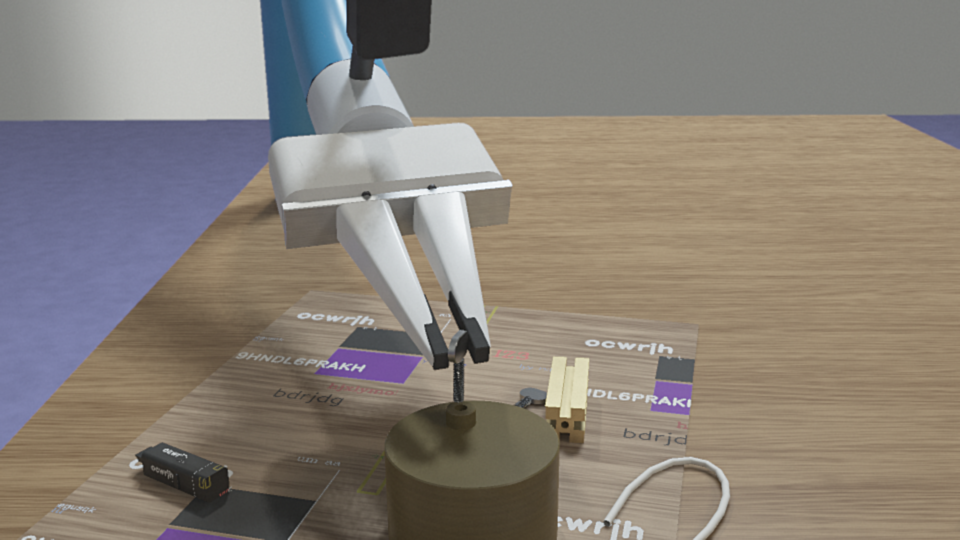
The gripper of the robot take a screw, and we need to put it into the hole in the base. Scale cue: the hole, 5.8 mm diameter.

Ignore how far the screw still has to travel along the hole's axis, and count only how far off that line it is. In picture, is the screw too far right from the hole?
No

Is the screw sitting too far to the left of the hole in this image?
Yes

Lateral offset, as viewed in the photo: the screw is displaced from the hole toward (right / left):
Left
